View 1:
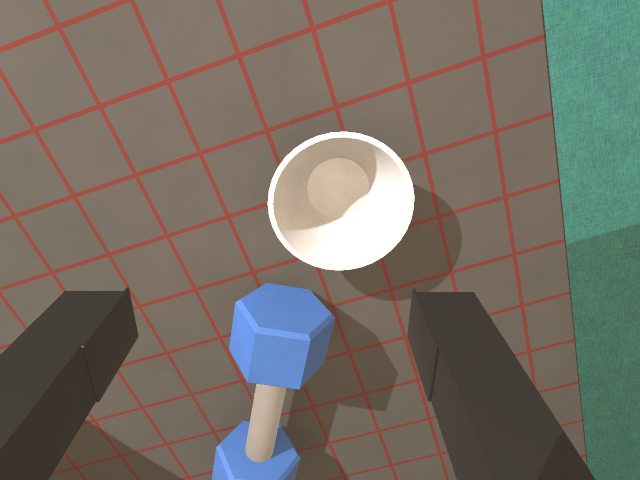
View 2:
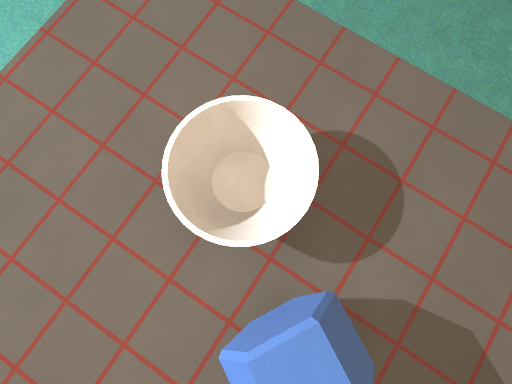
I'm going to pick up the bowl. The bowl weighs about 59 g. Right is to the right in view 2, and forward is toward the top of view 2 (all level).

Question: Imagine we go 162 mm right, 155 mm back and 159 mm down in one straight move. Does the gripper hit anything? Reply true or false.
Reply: false
